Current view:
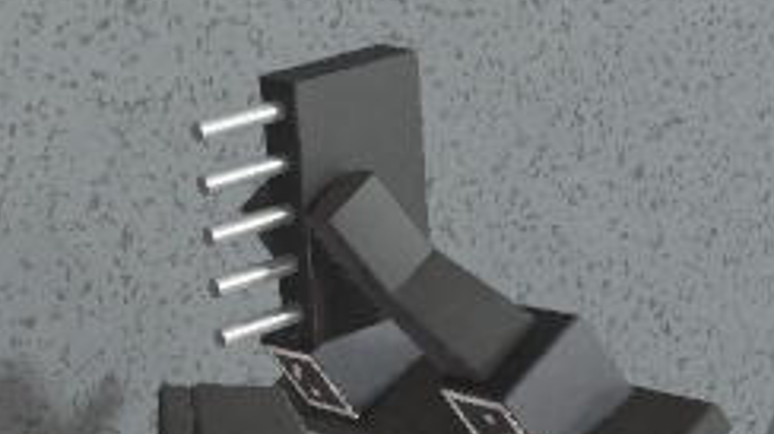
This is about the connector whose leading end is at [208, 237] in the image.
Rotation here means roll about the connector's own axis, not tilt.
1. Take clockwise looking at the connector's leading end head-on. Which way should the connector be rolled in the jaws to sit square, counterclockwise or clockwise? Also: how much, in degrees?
Counterclockwise, 7°
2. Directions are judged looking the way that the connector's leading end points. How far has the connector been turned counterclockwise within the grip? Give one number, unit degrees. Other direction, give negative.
7
